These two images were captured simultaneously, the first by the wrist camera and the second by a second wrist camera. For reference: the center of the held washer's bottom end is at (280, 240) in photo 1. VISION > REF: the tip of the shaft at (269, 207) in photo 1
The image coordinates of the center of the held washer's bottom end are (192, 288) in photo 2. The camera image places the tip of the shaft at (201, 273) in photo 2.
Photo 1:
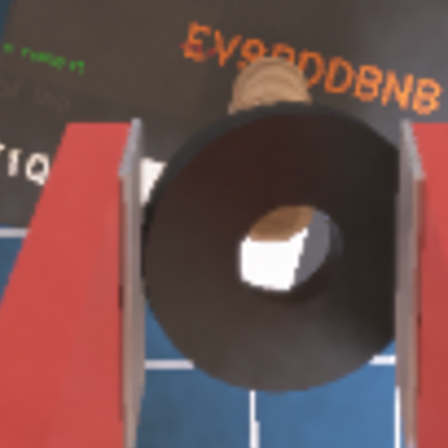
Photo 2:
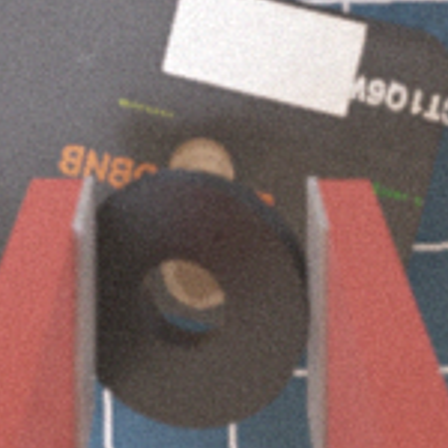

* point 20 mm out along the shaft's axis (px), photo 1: (269, 292)
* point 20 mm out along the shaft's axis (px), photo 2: (201, 354)
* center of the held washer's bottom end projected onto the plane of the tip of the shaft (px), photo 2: (192, 265)
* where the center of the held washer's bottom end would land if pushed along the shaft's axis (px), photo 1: (279, 215)
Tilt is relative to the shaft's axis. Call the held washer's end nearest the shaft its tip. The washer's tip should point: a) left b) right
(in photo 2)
a
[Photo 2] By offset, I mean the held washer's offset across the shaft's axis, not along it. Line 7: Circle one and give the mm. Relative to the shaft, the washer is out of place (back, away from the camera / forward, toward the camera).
Forward, toward the camera, 0.8 mm
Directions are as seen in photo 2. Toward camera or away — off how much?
0.8 mm toward the camera.
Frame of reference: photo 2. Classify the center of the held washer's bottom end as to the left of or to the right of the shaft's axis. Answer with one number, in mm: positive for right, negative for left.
-0.9
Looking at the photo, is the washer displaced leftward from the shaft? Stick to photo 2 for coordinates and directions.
Yes
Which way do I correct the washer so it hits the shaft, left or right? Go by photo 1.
left
